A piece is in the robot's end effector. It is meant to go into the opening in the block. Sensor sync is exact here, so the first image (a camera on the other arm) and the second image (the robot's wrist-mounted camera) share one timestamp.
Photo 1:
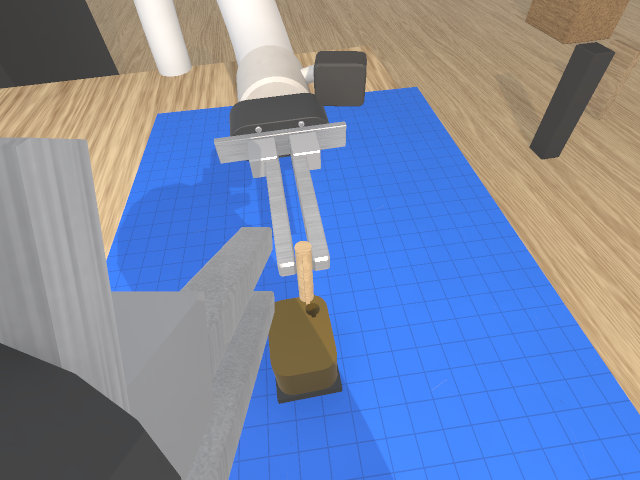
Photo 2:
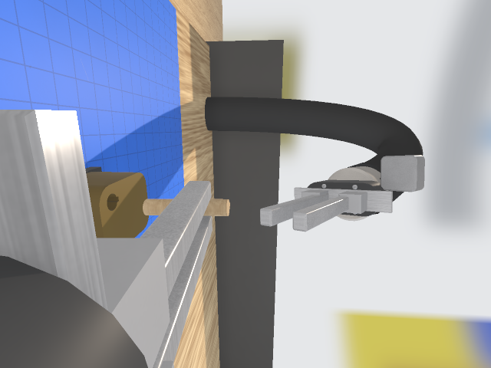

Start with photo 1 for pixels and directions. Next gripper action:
Shift the piece 3 mm right and 2 mm away from the camera. Then slide it straight in.
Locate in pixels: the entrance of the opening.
x=312, y=309
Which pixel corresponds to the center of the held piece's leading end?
x=306, y=296
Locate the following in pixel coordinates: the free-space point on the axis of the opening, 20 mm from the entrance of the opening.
x=310, y=294
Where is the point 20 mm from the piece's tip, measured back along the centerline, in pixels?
x=305, y=278
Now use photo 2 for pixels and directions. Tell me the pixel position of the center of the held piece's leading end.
x=146, y=207
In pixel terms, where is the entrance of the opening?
x=112, y=202
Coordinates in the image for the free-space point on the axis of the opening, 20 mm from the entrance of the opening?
x=144, y=203
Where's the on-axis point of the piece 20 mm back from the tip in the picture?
x=178, y=207
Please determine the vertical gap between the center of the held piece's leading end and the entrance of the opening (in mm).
21
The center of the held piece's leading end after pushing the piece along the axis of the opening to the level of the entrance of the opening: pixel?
x=114, y=206
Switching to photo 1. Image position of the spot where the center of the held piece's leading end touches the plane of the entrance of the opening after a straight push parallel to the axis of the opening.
x=308, y=311
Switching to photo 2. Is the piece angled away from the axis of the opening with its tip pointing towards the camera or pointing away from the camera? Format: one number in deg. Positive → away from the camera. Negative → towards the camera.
+2
